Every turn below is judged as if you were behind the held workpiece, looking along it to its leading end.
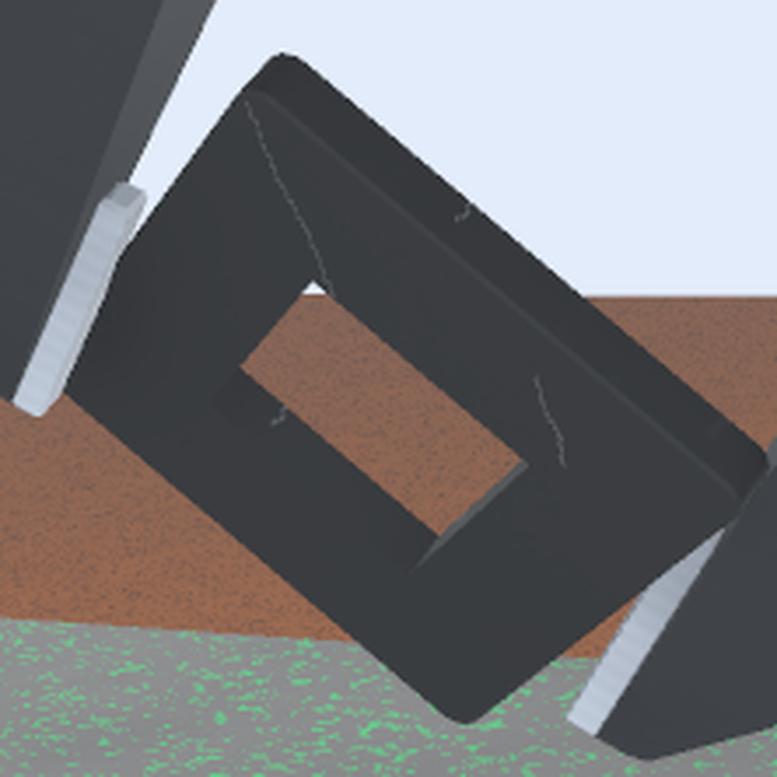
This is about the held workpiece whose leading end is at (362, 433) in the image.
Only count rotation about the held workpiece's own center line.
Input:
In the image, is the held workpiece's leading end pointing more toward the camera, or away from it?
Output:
Toward
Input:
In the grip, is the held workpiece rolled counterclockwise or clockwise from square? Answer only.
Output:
Counterclockwise
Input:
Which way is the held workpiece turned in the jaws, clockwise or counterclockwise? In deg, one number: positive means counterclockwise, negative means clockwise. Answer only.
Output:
11
